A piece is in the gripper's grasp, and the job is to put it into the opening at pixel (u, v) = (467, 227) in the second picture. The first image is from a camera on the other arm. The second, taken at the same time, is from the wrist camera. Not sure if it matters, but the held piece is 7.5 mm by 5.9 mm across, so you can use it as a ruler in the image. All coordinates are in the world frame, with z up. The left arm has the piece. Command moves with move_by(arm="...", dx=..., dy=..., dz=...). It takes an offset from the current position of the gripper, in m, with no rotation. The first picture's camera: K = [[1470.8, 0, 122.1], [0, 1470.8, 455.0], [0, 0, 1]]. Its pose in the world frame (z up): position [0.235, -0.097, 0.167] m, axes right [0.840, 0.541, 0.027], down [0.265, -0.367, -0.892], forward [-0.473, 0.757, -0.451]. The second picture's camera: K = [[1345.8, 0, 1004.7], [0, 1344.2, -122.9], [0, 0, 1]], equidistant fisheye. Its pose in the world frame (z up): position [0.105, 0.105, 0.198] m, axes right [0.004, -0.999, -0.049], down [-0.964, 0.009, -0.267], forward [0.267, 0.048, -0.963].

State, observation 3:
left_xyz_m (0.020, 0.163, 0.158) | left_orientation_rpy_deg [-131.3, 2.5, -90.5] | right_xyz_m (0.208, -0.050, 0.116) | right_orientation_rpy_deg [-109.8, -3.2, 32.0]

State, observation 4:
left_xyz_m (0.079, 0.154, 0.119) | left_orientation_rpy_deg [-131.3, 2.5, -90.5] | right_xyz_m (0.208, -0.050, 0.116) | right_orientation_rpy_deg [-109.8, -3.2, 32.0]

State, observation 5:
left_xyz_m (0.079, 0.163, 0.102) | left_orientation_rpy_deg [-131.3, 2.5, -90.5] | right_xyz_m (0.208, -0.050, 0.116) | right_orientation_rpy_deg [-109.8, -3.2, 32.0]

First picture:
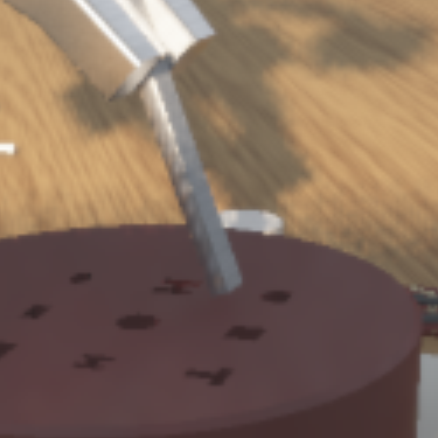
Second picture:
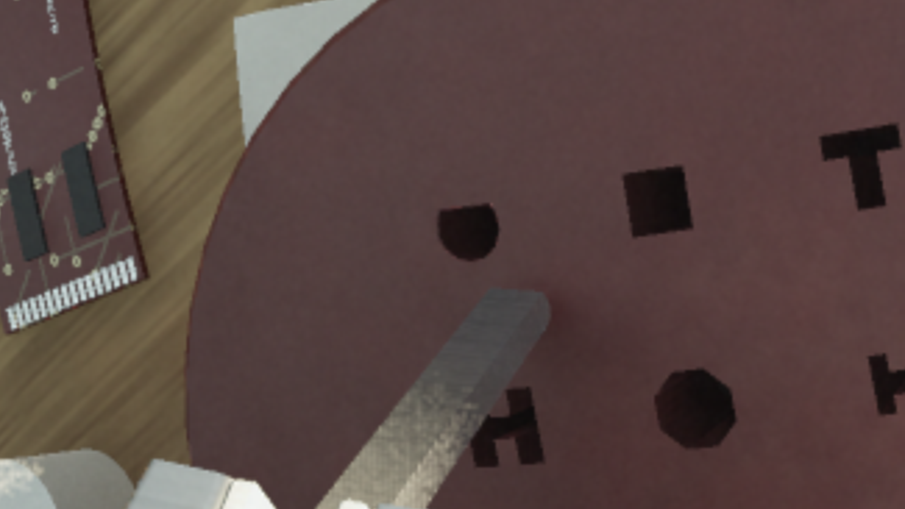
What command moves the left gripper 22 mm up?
move_by(arm="left", dx=0.000, dy=0.000, dz=0.022)

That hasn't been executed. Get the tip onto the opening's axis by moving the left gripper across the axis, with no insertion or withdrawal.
move_by(arm="left", dx=0.008, dy=0.008, dz=0.001)
